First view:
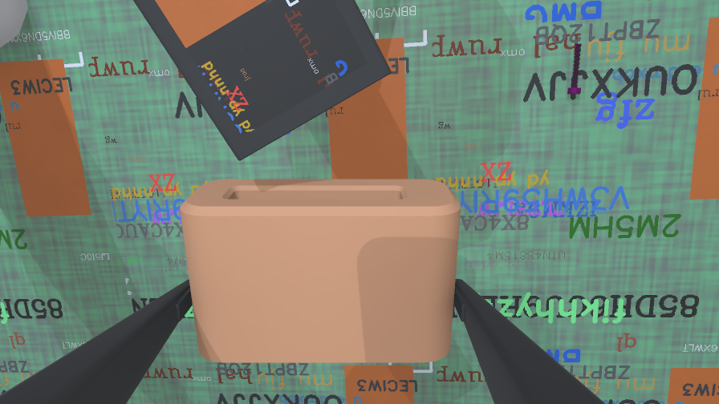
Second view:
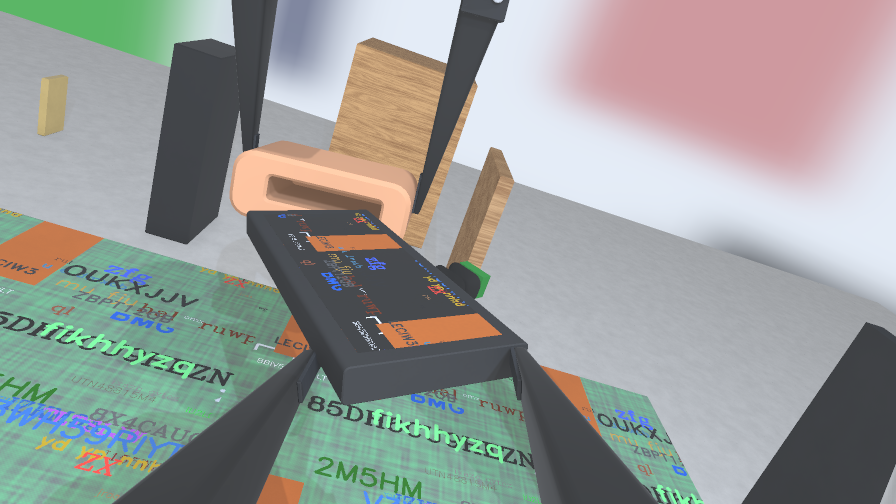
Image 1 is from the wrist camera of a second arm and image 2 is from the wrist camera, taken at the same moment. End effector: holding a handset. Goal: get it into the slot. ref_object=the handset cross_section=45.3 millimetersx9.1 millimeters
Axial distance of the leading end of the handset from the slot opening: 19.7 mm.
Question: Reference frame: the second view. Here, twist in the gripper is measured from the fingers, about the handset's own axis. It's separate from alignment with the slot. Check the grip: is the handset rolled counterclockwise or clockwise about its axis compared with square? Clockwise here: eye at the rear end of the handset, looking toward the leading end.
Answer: Clockwise
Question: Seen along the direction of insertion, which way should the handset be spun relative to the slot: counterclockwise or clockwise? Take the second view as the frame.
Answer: It should be spun clockwise.
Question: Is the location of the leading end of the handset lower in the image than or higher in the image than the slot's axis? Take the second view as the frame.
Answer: Lower
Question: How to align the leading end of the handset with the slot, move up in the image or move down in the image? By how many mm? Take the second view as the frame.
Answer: Up, 4.0 mm
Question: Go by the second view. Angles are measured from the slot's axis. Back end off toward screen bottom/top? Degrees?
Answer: Toward screen bottom, 7°
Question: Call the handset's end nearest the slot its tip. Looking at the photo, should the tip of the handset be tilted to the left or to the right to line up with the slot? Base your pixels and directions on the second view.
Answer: To the right.
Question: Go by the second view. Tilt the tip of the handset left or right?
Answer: Right
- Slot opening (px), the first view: x=316, y=192
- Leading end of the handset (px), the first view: x=314, y=115
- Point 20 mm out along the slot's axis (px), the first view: x=313, y=117
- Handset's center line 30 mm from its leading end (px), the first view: x=251, y=8
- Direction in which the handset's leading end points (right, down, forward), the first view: [0.49, 0.83, 0.29]
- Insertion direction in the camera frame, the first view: [0.00, 0.94, 0.33]
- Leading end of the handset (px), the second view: x=310, y=221
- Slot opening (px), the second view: x=323, y=201
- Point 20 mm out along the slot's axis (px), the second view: x=311, y=211
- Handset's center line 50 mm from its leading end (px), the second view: x=354, y=272
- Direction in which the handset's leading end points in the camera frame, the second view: [-0.46, -0.35, 0.82]
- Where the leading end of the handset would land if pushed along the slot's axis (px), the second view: x=321, y=210
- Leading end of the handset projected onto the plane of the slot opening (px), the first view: x=316, y=187
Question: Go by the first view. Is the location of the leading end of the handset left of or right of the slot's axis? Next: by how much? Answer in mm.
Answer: Right, 0.2 mm
